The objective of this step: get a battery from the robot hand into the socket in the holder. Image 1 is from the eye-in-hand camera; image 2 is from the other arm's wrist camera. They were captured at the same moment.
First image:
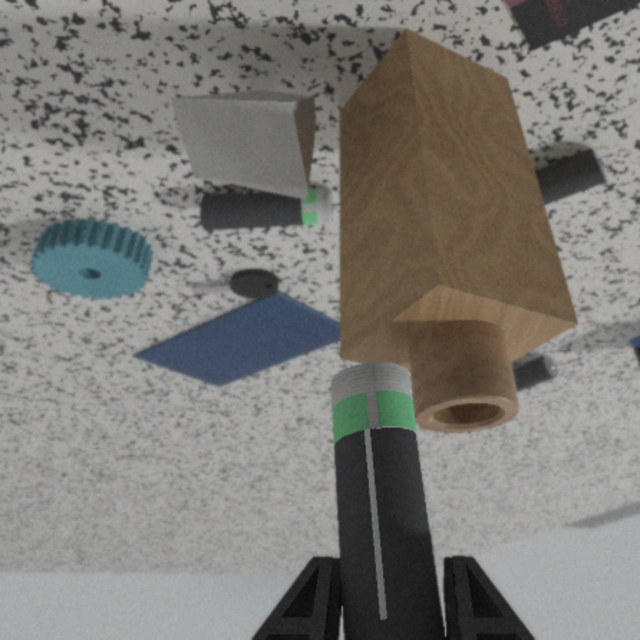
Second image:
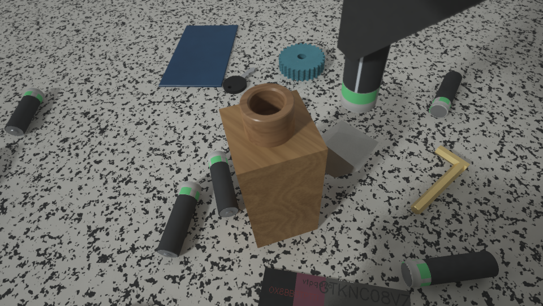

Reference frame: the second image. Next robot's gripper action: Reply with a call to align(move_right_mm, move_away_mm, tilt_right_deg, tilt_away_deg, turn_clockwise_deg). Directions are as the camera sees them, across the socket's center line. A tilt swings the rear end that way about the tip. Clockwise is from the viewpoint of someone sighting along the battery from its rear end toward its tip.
align(-38.0, 0.0, 2, 3, 0)
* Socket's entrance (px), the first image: (467, 416)
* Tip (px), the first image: (369, 376)
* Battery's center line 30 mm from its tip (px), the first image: (389, 580)
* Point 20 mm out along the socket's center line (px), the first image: (481, 521)
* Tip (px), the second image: (358, 100)
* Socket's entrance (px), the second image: (266, 100)
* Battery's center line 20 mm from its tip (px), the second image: (365, 61)
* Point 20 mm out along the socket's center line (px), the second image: (262, 61)
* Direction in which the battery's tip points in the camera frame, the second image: [0.09, 0.57, 0.82]
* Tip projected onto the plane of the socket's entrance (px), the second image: (357, 103)
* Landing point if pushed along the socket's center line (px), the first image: (369, 366)
